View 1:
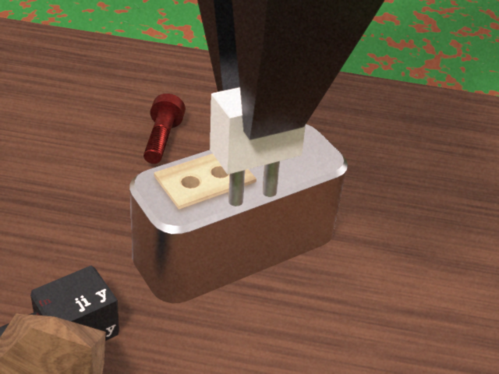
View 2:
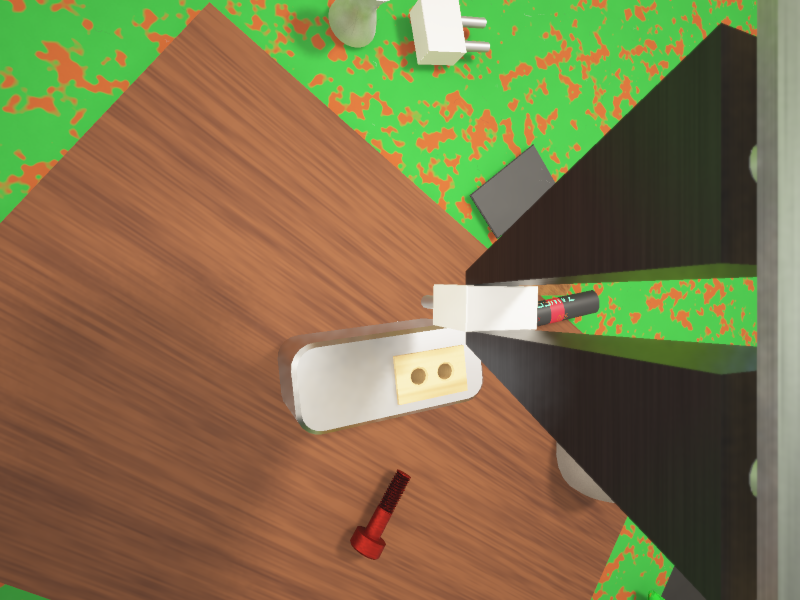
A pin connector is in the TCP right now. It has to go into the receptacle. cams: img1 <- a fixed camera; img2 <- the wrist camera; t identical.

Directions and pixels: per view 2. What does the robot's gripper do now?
Swing the pin connector's tail end 3 degrees toward the top of the picture, pivoting on its tip. Twist it 6 degrees counterclockwise, as seen from its tail end. Shift the pin connector 28.0 mm toward the bottom of the picture and 9.0 mm to the far side. Then guide it straight in.
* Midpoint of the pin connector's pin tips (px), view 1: (252, 196)
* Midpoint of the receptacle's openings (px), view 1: (205, 175)
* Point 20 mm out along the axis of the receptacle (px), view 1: (207, 131)
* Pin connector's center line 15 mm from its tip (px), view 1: (255, 159)
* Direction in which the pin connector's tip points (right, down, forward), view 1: [-0.05, 0.77, 0.64]
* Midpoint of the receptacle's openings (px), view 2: (432, 374)
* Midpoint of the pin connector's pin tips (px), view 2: (441, 301)
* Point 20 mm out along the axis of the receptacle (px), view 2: (457, 382)
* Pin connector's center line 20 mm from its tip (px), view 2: (470, 304)
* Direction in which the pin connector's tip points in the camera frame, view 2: [-0.40, -0.05, 0.91]
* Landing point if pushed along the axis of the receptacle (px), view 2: (424, 301)
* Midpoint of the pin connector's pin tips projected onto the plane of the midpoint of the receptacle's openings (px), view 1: (249, 227)
